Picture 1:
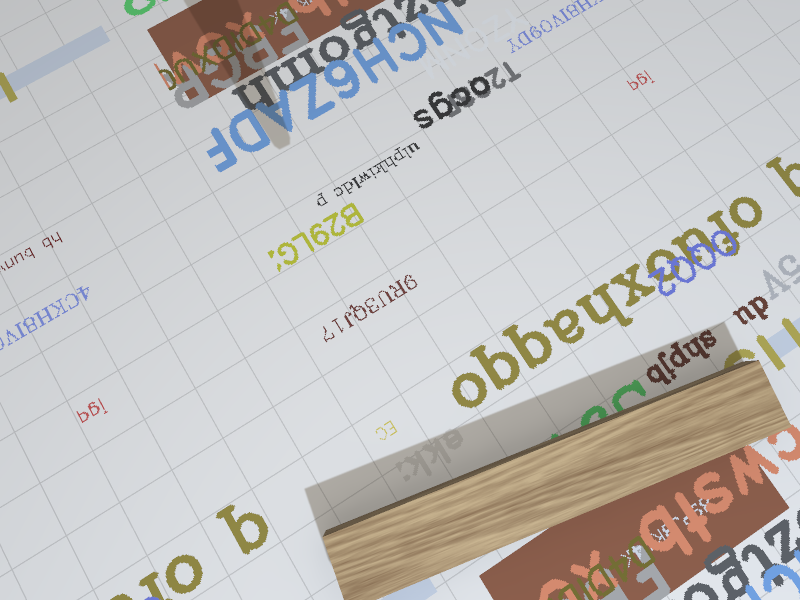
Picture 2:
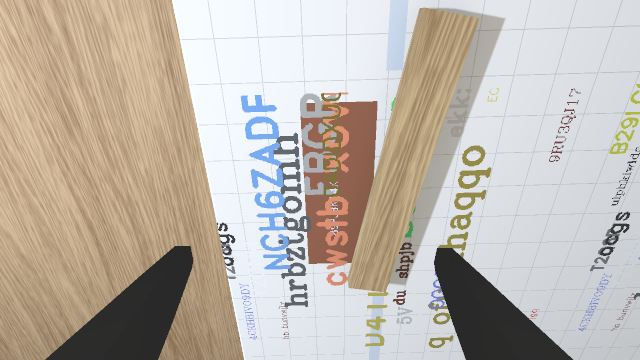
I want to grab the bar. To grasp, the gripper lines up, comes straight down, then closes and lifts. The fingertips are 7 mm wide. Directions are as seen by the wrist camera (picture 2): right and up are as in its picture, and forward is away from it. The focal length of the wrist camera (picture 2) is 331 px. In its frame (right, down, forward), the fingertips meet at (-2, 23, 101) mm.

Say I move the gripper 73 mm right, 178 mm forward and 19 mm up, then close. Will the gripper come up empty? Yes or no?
No
